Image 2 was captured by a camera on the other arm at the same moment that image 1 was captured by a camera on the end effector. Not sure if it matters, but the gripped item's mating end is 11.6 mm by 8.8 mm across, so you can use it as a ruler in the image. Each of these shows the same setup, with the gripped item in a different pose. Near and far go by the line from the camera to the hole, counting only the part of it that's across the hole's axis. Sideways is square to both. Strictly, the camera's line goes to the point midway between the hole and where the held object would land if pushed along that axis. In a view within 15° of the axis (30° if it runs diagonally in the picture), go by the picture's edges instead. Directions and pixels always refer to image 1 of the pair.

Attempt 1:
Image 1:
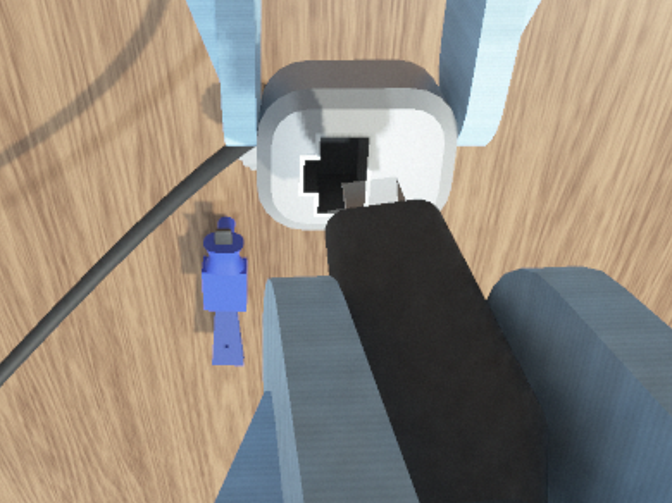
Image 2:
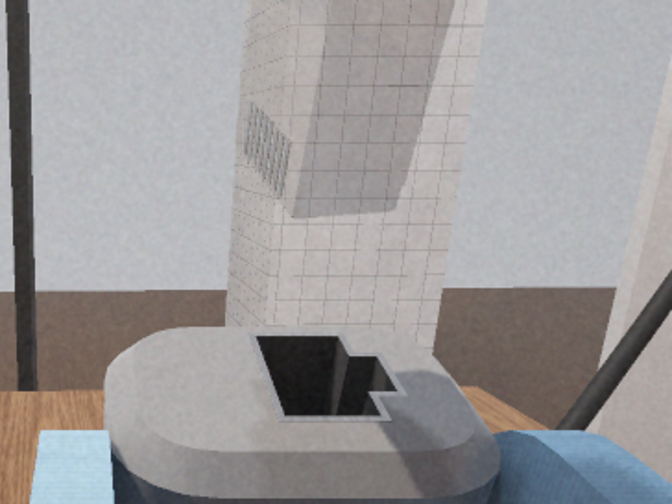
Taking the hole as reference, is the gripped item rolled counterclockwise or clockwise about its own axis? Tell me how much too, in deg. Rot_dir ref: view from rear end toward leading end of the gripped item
counterclockwise, 9.1°

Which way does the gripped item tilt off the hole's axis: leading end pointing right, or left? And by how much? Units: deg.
left, 1.1°

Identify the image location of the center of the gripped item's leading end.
(373, 222)

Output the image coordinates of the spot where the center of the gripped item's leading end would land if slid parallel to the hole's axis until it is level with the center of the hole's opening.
(363, 175)

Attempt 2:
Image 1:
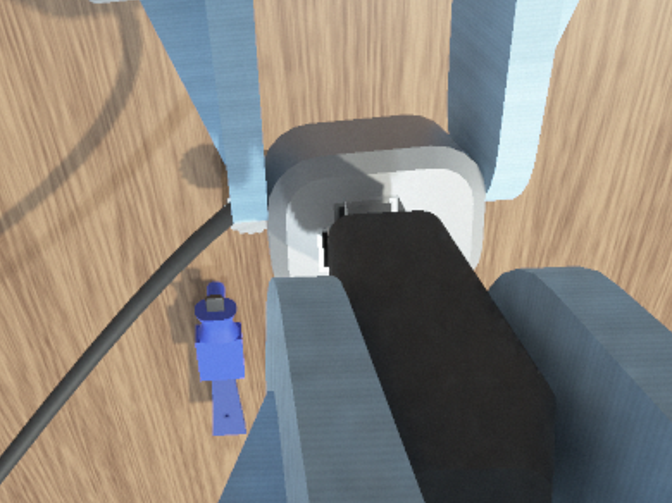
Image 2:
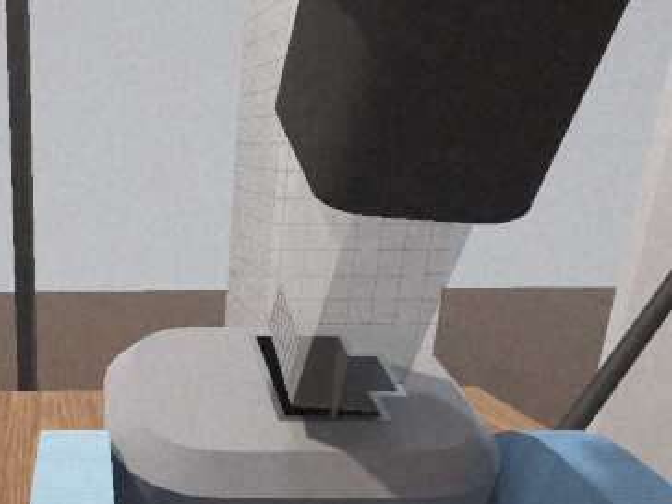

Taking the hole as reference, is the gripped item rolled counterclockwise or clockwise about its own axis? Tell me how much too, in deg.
clockwise, 0.4°

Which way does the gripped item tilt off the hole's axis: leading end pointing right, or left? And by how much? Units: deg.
right, 1.7°

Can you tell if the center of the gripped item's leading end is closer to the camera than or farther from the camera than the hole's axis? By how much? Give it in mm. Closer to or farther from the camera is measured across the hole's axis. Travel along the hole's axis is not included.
closer, 2 mm

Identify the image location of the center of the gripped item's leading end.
(371, 239)

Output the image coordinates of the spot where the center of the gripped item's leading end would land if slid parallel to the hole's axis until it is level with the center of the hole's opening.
(368, 232)

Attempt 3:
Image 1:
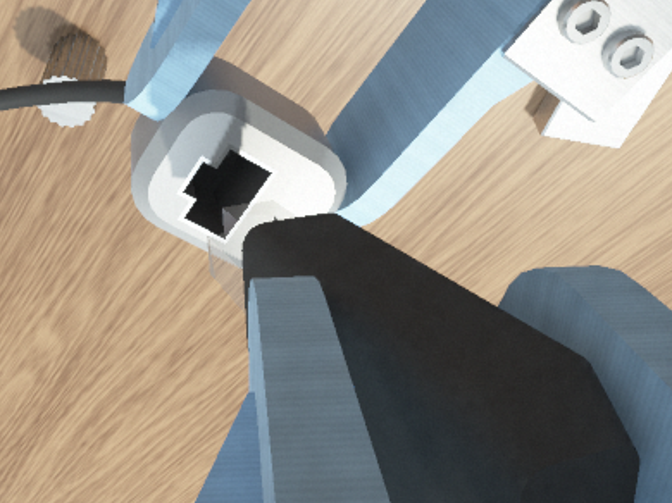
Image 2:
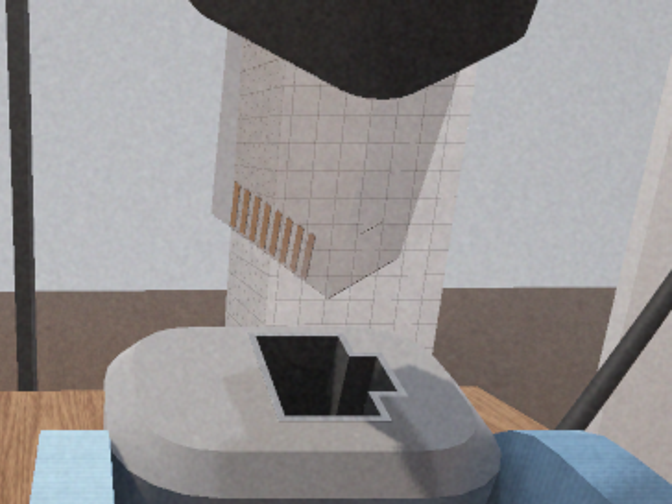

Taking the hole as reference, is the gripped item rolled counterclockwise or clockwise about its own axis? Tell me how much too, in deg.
counterclockwise, 34.4°

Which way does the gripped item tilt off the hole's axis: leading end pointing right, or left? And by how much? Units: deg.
left, 14.0°

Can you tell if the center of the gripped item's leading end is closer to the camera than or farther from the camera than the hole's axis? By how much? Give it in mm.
farther, 2 mm

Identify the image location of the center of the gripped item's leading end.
(249, 247)

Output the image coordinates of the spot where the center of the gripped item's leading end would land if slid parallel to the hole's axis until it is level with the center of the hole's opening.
(238, 208)
